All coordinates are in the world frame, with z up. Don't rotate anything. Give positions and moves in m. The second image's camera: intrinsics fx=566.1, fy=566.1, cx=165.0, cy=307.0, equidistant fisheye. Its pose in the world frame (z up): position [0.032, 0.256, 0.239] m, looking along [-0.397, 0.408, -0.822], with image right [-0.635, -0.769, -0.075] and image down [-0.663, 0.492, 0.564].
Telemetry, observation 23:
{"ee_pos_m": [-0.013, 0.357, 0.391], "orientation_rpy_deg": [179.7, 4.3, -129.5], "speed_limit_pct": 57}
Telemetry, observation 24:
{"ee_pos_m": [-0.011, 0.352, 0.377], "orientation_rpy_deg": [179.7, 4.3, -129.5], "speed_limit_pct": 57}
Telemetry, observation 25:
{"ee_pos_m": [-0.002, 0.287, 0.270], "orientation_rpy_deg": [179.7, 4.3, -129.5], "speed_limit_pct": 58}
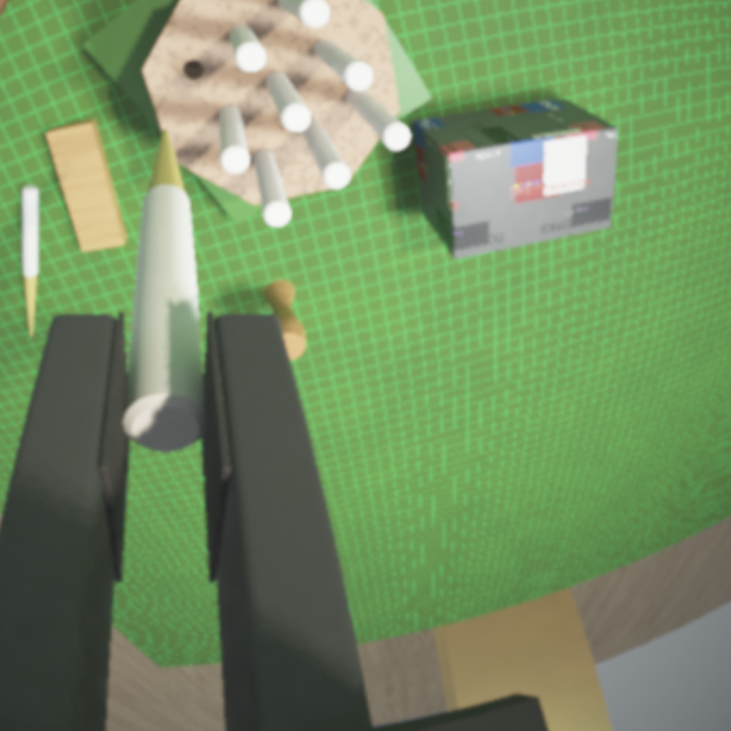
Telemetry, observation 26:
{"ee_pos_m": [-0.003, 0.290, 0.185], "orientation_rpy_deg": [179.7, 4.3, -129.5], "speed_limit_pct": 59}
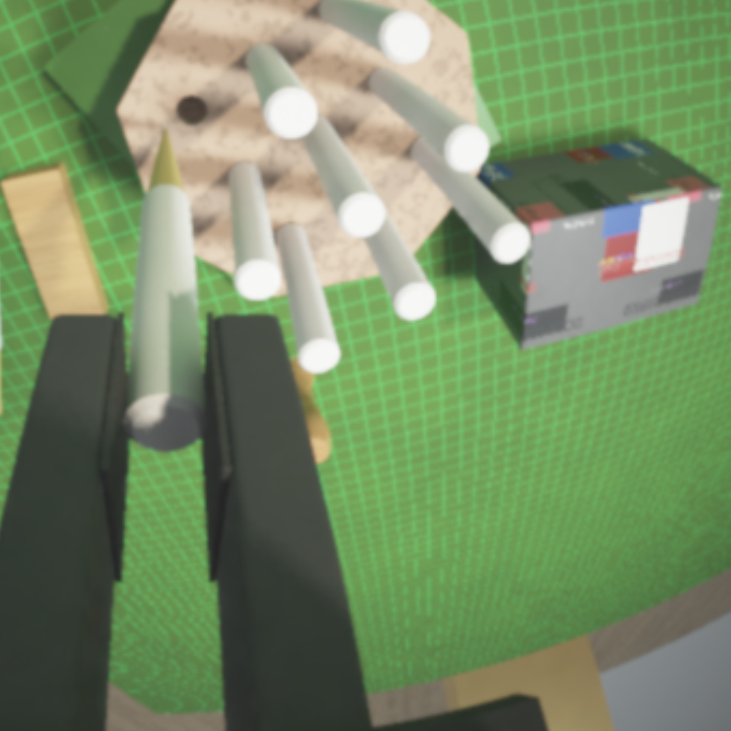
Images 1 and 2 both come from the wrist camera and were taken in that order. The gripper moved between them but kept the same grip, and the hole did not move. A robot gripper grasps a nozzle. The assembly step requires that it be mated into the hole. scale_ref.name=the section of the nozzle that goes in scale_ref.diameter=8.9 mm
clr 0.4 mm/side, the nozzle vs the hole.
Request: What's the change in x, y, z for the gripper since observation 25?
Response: [-0.001, 0.003, -0.085]
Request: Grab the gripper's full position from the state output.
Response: [-0.003, 0.290, 0.185]
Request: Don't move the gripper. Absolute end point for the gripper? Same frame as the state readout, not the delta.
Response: [-0.003, 0.290, 0.185]
